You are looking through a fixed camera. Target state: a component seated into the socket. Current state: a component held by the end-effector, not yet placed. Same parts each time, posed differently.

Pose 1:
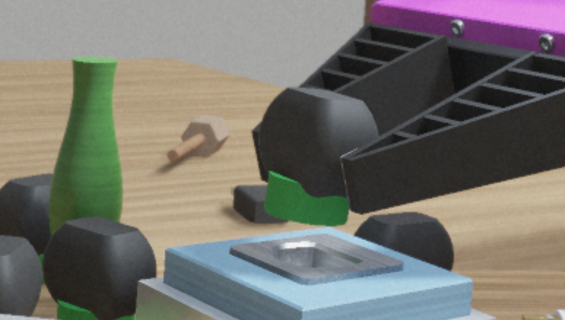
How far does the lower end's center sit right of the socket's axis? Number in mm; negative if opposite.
-3.2
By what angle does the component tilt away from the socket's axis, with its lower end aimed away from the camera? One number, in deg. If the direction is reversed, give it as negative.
-2
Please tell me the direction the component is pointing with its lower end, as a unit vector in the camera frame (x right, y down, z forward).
[-0.15, 0.99, 0.02]

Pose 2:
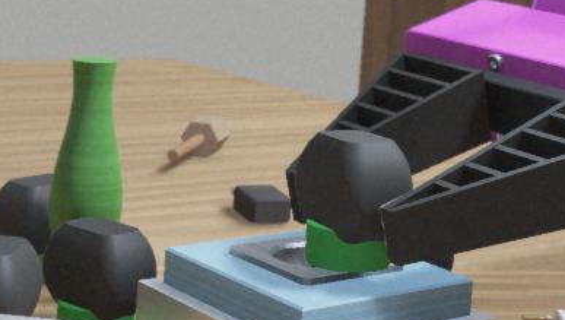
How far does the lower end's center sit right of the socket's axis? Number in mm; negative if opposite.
8.2
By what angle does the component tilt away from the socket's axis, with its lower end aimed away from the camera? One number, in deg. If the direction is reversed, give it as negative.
-2
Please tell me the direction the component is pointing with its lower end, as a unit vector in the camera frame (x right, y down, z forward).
[-0.05, 1.00, 0.03]

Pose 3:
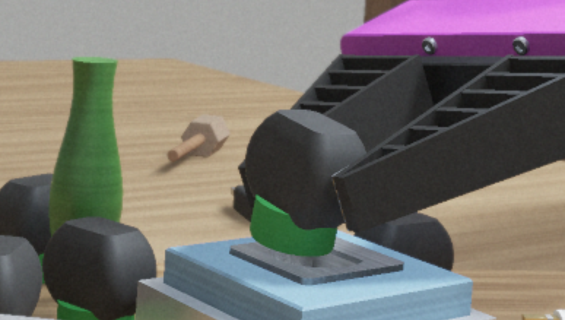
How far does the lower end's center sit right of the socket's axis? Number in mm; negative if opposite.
-6.4
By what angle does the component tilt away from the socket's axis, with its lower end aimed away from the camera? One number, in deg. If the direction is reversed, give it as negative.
4
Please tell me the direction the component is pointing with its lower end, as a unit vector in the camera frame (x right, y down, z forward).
[-0.20, 0.97, 0.14]

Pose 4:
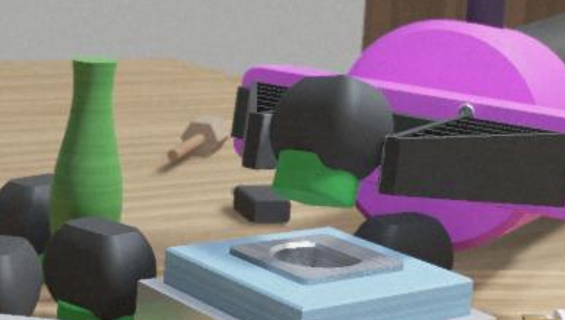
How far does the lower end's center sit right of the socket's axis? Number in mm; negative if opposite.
-2.0
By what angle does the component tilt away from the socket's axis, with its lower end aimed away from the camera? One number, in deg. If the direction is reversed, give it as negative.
-21
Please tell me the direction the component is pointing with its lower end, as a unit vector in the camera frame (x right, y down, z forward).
[-0.24, 0.92, -0.30]

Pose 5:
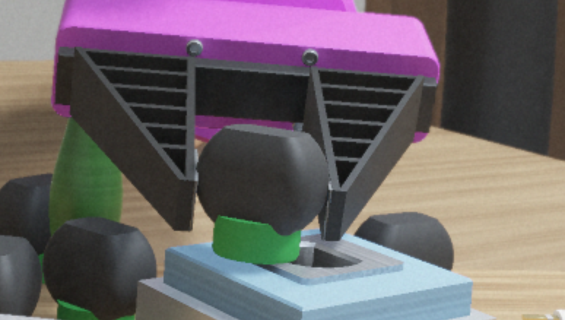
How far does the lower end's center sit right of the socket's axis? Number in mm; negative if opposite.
-15.3
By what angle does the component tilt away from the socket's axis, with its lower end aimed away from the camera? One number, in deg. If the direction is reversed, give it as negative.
-2
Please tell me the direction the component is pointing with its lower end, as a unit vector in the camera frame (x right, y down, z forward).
[-0.10, 1.00, 0.02]

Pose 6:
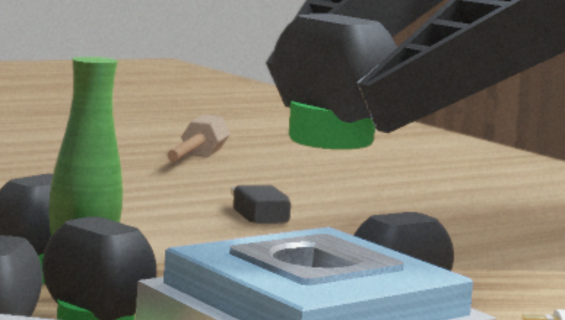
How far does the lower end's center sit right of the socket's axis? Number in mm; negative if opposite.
1.6
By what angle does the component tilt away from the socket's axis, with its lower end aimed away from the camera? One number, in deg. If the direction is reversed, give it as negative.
2
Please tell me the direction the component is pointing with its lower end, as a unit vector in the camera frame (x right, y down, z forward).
[-0.06, 0.99, 0.10]

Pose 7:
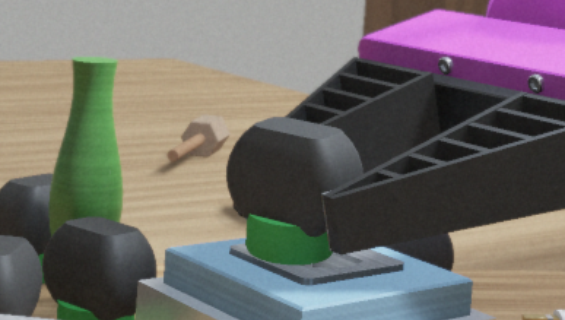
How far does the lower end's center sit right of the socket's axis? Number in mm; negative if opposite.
-6.7
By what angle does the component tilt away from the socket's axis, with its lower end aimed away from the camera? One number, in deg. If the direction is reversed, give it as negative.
5
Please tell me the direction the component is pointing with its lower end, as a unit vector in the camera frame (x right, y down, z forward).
[-0.07, 0.99, 0.15]

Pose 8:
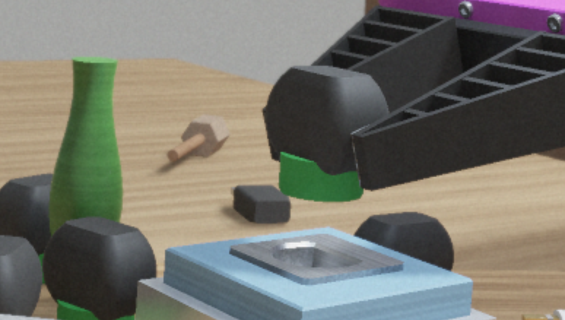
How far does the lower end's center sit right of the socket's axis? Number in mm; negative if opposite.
0.0
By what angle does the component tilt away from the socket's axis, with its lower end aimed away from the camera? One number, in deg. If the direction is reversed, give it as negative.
0
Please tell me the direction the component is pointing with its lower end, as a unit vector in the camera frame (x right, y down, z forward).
[-0.07, 1.00, 0.06]
